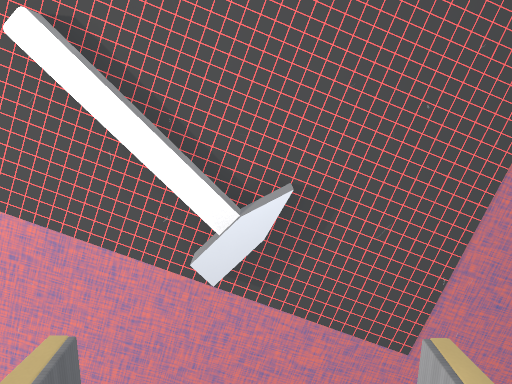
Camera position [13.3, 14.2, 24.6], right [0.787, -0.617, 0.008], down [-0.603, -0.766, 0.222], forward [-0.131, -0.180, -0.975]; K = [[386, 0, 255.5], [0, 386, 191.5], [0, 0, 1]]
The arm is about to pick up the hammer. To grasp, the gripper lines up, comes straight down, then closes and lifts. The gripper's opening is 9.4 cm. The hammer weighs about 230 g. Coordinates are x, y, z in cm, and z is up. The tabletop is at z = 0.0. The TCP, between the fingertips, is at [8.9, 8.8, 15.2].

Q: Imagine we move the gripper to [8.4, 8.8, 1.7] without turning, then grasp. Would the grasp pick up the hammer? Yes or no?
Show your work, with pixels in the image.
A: Open fingertips: [168, 223] and [320, 225]
Their height above the table: 1.7 cm
Way in: clear.
The fingers overlap it by 0.3 cm from their tips.
Width at the pads: 3.4 cm
Once gripped, the pads press on it about 10° from head-on.
Weight: about 230 g
Center of mass: [225, 223], 1.7 cm horizontally from the middle of where it's gripped
The pads can hold that.
Answer: Yes

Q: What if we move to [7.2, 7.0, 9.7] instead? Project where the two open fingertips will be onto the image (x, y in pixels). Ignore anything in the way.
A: [135, 327] and [354, 329]

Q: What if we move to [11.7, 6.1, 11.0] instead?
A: [228, 297] and [472, 299]
